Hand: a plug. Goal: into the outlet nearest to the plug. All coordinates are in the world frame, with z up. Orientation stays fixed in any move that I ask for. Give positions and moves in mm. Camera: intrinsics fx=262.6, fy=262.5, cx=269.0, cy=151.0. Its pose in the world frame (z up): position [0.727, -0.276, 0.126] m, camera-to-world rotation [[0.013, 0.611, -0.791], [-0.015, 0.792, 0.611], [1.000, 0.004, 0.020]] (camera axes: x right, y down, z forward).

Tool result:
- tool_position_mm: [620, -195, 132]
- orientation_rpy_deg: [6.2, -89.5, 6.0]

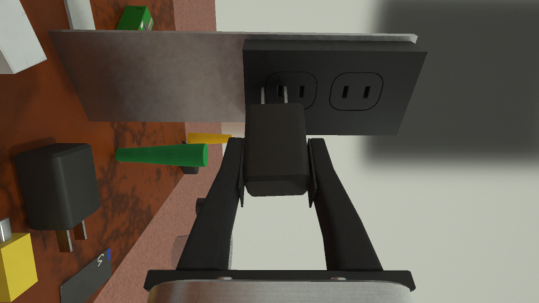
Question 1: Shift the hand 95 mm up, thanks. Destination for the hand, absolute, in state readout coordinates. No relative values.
[620, -195, 227]
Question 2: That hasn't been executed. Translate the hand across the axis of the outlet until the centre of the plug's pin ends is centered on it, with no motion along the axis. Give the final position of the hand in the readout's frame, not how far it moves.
[620, -193, 142]
